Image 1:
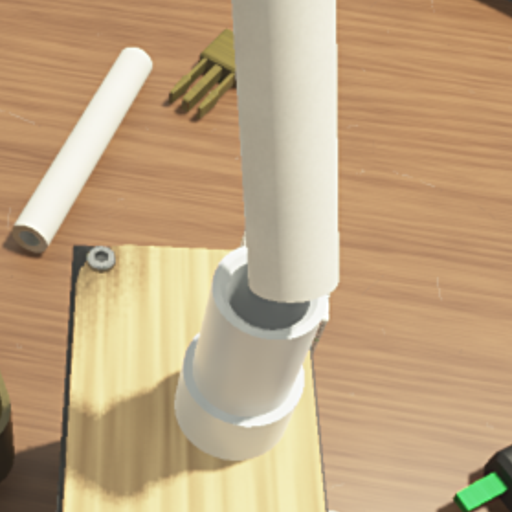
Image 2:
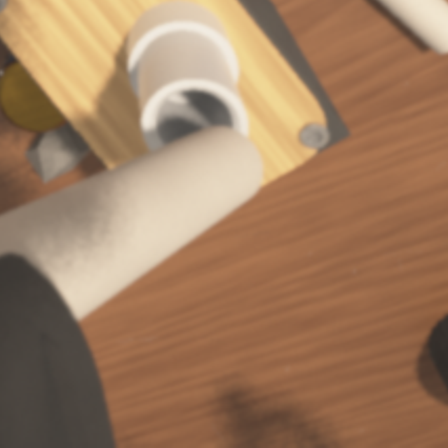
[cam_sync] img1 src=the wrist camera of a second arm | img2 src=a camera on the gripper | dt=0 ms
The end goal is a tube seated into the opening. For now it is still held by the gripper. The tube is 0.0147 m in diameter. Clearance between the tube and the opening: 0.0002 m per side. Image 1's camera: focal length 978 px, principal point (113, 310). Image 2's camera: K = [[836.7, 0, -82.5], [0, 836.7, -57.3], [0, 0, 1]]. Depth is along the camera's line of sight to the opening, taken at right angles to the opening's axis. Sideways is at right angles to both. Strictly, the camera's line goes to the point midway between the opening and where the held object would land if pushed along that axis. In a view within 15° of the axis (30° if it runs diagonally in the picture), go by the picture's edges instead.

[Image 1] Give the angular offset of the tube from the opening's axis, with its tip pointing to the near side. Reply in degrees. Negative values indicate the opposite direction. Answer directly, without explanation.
23
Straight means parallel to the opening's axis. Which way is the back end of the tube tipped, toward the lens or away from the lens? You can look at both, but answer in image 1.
Away from the lens
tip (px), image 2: (223, 164)
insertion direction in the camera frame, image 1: [-0.05, 0.55, 0.83]
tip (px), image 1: (293, 280)
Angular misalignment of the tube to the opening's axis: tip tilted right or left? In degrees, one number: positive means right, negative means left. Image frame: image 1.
18
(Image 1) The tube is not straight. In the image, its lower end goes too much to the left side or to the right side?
right
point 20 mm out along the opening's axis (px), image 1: (292, 219)
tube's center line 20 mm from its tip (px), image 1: (289, 167)
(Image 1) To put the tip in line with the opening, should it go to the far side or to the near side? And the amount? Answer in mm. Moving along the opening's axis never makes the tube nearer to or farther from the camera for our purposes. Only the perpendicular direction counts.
4.0 mm to the far side
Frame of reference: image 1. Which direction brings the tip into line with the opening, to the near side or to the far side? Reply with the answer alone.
far side
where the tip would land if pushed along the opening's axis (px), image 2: (216, 140)
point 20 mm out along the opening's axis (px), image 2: (205, 177)
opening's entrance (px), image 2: (194, 126)
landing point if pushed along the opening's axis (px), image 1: (281, 313)
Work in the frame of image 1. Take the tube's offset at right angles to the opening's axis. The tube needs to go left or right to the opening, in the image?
Left
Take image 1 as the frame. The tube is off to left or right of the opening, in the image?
Right
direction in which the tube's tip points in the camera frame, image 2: [0.61, 0.03, 0.79]
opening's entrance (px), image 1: (269, 290)
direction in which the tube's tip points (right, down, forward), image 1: [0.12, 0.87, 0.48]
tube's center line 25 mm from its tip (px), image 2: (175, 191)
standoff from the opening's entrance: 10.0 mm
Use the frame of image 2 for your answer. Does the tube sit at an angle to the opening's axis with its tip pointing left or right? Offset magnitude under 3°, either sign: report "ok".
right
